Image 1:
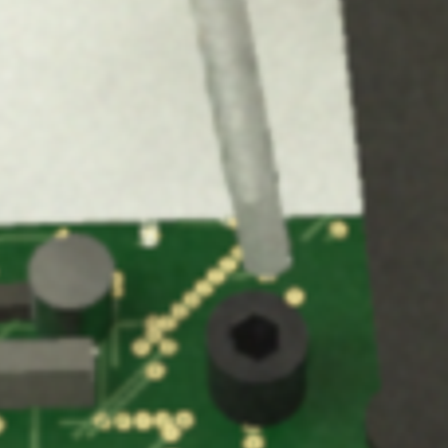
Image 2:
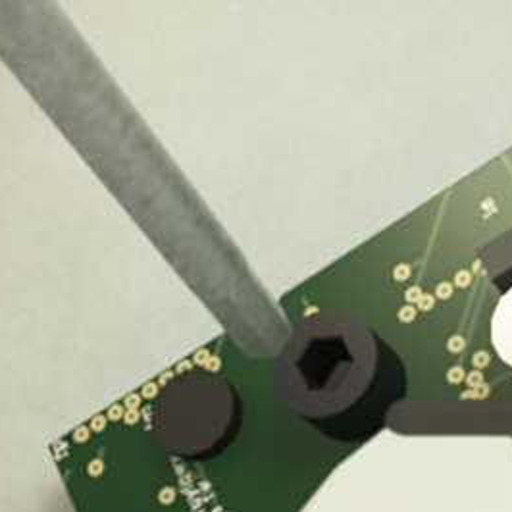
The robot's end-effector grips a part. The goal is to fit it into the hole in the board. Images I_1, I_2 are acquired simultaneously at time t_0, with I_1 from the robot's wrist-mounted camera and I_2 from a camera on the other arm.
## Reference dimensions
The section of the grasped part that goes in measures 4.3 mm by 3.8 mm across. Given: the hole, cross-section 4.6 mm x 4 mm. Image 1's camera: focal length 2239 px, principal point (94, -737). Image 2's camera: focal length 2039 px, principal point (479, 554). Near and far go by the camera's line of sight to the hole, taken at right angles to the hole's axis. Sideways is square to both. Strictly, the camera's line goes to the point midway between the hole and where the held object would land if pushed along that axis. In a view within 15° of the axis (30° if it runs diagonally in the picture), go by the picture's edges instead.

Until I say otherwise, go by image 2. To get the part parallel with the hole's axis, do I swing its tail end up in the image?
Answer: No

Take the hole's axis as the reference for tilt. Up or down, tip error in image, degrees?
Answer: Down 6.8°

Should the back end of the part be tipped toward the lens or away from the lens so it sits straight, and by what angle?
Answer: Away from the lens, 2.3°

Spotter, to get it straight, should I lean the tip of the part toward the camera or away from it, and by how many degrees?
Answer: Toward the camera, 2.3°

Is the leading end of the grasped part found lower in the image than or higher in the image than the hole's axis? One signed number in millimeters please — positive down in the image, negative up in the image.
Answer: 1.1

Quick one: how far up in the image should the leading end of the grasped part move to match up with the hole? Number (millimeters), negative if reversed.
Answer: 1.1

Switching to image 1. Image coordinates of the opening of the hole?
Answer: (256, 335)

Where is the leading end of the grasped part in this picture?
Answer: (267, 258)

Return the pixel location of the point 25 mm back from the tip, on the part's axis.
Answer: (227, 51)

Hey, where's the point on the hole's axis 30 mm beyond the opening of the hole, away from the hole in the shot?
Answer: (256, 89)

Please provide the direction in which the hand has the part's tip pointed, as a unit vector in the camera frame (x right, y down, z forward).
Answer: [0.16, 0.86, 0.48]

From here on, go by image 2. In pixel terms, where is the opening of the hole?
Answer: (323, 362)

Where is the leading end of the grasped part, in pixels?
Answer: (266, 335)

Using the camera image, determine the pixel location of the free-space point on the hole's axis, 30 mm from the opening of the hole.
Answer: (125, 195)

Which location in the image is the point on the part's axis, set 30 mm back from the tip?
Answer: (94, 114)

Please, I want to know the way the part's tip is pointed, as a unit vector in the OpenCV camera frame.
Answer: [0.23, 0.32, 0.92]

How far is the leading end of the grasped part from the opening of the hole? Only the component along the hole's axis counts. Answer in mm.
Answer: 8.8 mm

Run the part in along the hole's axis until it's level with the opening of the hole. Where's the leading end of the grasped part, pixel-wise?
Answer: (317, 377)

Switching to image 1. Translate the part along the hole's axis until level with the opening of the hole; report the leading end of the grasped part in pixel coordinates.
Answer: (267, 327)

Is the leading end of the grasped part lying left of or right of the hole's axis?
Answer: Right

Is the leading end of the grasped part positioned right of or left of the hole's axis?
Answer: Right
